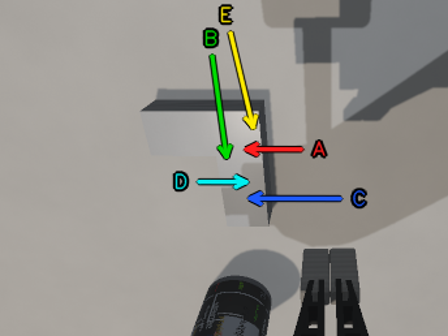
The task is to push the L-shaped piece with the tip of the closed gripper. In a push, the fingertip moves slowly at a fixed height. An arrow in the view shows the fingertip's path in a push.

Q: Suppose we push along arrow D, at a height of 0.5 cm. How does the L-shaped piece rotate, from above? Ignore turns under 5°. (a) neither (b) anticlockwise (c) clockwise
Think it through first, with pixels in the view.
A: The push goes from (199, 181) to (246, 181).
In the view, it goes mostly right.
The center of mass is at (226, 153). Projected to the push's height, it's at (228, 149).
The push's line passes below the center of mass.
Pushing right, below the center of mass, turns it counterclockwise.
Answer: b
